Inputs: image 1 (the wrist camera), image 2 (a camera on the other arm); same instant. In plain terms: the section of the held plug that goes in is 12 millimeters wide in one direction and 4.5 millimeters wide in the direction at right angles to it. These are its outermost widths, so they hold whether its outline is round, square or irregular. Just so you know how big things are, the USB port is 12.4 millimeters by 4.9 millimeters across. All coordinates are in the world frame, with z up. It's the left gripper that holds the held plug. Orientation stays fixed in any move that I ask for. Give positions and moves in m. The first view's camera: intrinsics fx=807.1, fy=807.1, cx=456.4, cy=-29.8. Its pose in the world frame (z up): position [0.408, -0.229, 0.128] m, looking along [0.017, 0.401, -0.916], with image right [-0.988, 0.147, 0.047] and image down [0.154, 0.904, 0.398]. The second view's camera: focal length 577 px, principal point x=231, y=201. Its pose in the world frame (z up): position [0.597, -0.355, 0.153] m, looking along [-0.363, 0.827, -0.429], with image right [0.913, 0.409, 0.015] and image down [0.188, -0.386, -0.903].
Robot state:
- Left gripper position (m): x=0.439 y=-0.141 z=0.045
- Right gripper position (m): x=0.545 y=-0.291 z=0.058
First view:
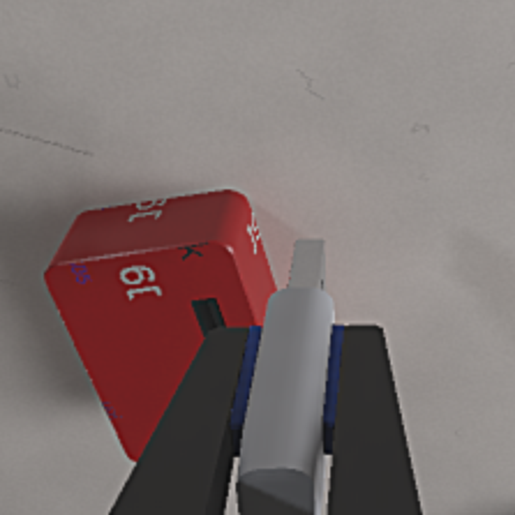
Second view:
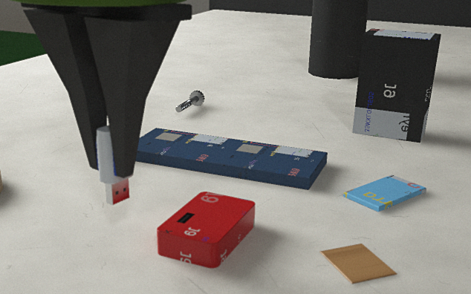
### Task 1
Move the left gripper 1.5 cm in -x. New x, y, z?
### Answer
x=0.424 y=-0.141 z=0.045

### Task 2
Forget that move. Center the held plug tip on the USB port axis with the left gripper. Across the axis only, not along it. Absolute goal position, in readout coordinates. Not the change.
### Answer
x=0.465 y=-0.118 z=0.045
